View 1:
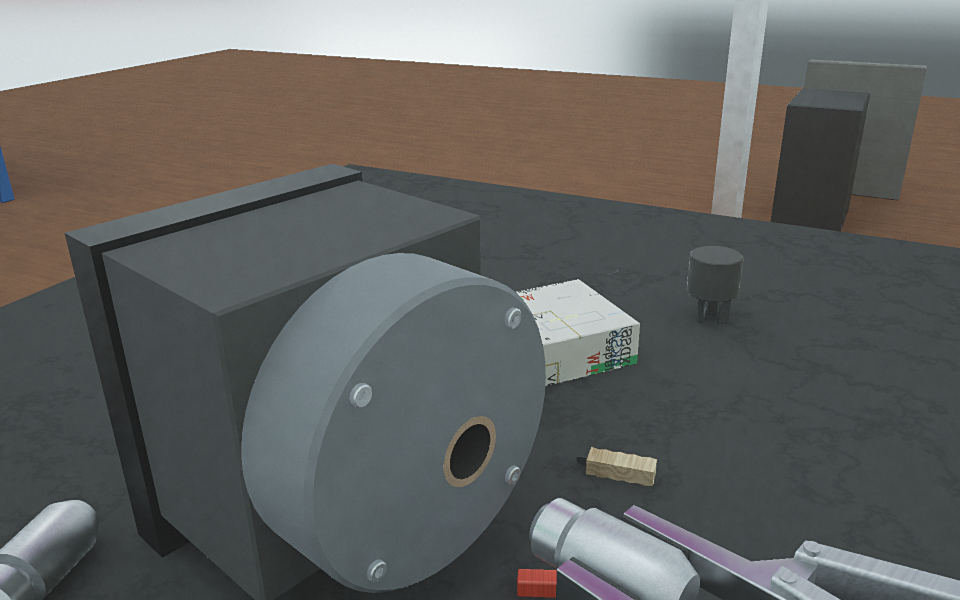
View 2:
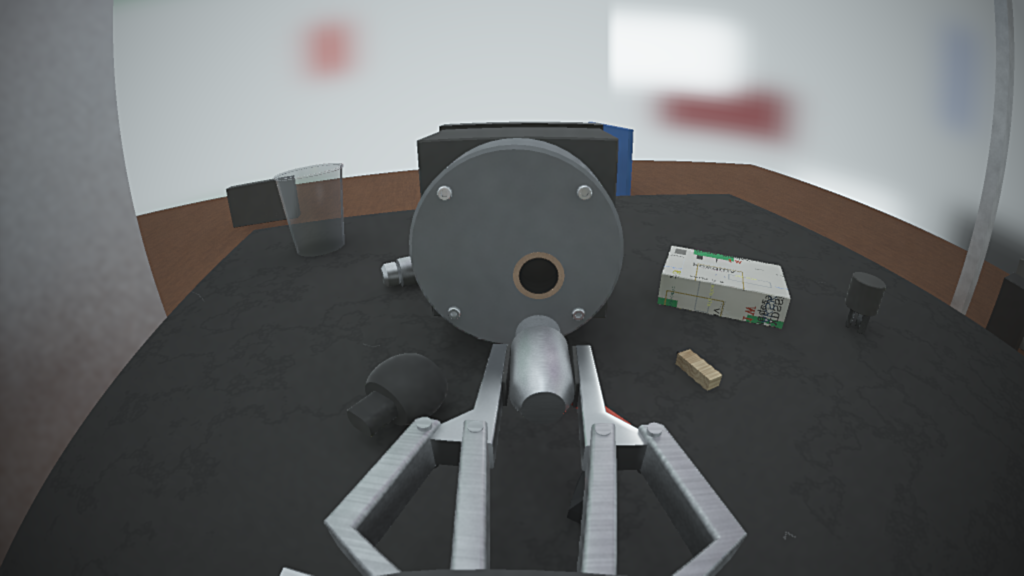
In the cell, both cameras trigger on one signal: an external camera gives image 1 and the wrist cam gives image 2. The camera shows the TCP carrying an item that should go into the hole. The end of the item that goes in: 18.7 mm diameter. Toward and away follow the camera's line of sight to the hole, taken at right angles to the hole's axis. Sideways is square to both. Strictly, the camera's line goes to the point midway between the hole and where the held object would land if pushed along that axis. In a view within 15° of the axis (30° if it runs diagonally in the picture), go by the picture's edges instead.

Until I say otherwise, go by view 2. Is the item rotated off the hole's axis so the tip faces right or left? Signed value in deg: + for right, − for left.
-2
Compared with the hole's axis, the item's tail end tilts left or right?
Right
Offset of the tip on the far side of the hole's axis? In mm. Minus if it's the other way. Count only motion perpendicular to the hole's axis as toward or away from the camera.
11.8
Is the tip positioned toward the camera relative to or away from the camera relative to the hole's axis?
Away
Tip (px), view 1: [542, 523]
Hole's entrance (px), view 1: [470, 451]
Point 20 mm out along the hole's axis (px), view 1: [518, 477]
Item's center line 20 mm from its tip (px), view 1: [598, 553]
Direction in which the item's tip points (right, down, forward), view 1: [-0.76, -0.26, 0.59]
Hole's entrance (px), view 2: [538, 276]
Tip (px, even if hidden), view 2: [537, 331]
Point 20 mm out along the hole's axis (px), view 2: [538, 295]
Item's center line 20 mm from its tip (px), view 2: [539, 358]
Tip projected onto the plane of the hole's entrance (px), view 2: [537, 298]
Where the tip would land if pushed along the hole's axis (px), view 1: [470, 482]
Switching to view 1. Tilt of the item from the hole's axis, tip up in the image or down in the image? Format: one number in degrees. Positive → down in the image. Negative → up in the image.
2
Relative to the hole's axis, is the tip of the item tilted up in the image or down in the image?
Down
